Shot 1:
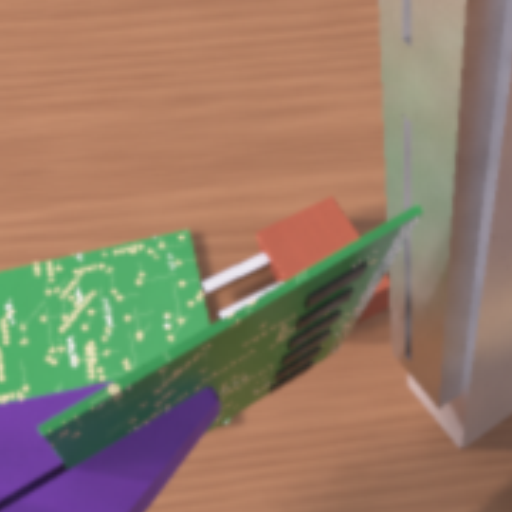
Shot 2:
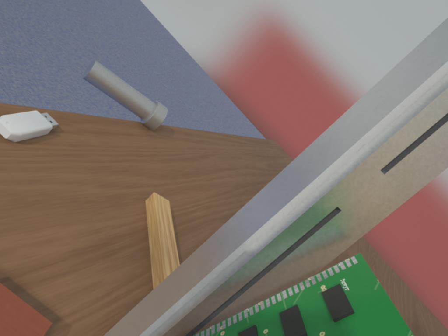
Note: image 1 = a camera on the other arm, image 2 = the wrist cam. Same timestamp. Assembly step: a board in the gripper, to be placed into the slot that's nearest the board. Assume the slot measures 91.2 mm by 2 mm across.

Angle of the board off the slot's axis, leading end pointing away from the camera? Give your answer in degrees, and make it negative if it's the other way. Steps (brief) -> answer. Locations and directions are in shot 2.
If it were straight, the board would be seen about 42° from end-on
It's seen about 40° from end-on
Its back end leans 42 - 40 = 2° nearer to the camera, so its leading end points further from the camera
Final answer: 2
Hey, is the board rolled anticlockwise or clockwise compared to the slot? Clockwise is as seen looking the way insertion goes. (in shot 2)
Clockwise
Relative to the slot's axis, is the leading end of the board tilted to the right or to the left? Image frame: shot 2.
Left
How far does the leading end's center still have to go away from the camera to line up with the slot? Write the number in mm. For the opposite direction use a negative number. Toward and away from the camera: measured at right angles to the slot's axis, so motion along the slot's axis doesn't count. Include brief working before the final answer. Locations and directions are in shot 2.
Shot 2: leading end at (233, 317), slot at (238, 293)
Shot 1: leading end at (370, 291), slot at (407, 262)
Let g be the gap along the axis, d the offset away from shot 2's camera, and s the offset to the right in shot 2
s ≈ -1.9 mm
In shot 2 it looks 7.3 mm out along the axis: 0.63 g + 0.78 d + 0.01 s = 7.3
In shot 1 it looks 9.7 mm out along the axis: 0.95 g + 0.1 d - 0.3 s = 9.7
Solving: g = 9.4 mm, d = 1.8 mm
Final answer: -1.8
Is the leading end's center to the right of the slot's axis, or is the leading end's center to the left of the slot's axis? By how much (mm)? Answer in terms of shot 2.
1.9 mm left
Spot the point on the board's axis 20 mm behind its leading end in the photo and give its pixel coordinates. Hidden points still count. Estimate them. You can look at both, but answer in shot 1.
(291, 340)
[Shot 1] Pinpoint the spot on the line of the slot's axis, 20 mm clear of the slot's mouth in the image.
(328, 312)
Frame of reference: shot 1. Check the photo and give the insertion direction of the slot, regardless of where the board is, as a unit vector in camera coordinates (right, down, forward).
[0.80, -0.54, 0.27]
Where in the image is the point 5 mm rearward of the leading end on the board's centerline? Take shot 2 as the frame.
(234, 327)
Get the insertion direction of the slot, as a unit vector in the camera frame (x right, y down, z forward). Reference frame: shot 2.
[0.01, -0.38, 0.92]
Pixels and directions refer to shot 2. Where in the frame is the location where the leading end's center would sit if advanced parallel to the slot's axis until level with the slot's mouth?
(233, 297)
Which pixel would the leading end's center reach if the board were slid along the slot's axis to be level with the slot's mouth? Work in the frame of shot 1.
(407, 268)
